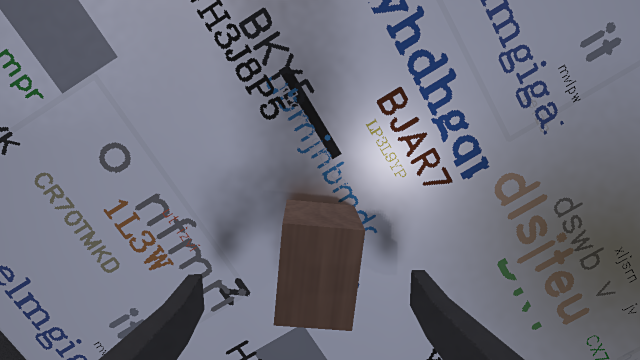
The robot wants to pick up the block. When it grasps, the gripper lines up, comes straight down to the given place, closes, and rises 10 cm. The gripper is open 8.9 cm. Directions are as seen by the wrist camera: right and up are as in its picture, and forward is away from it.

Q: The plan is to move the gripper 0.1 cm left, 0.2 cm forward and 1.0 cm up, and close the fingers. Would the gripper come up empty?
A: No

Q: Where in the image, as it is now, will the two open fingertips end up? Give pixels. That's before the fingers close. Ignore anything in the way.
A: [202, 266] and [407, 263]

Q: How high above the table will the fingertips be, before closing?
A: 2.3 cm
